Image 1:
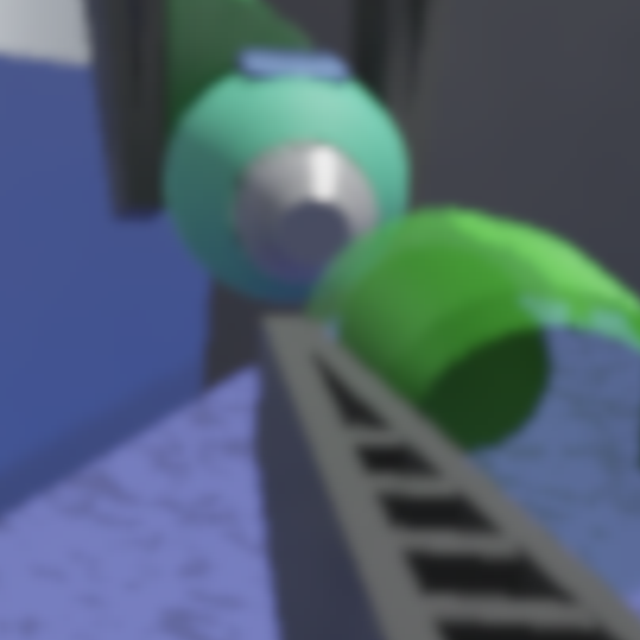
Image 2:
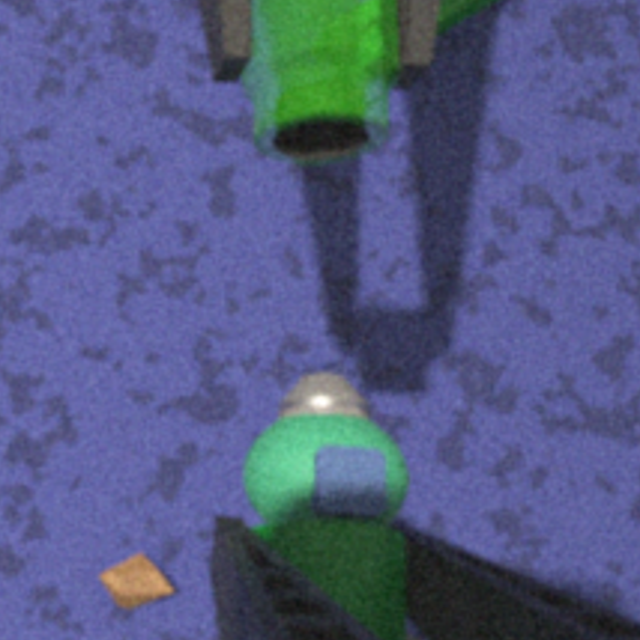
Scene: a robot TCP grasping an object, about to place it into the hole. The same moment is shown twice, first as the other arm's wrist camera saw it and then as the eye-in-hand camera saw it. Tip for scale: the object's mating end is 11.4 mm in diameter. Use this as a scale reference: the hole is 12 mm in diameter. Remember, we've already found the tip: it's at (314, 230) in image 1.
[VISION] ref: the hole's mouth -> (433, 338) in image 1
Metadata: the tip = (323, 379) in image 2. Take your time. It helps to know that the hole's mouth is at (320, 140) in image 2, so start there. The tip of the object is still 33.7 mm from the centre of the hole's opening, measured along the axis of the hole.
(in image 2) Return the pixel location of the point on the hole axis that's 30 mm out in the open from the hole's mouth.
(325, 350)
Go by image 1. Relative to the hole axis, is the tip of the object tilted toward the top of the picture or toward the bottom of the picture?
down
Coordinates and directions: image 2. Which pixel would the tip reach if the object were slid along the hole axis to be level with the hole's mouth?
(318, 145)
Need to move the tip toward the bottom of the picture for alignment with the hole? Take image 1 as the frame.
no
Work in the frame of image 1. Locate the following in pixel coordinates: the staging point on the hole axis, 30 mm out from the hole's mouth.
(329, 222)
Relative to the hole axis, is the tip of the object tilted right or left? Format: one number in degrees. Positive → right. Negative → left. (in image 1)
-2
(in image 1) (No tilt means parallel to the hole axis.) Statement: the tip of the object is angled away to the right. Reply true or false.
false
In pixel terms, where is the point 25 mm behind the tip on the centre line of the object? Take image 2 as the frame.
(325, 568)
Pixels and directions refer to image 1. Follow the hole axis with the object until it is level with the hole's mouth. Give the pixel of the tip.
(428, 363)
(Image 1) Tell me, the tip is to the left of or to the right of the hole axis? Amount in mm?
0 mm
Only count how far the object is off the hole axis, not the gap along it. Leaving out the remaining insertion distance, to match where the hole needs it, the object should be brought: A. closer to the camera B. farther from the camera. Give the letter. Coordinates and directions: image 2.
A
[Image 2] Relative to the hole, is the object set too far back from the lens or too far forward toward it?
Too far back from the lens, 2 mm.
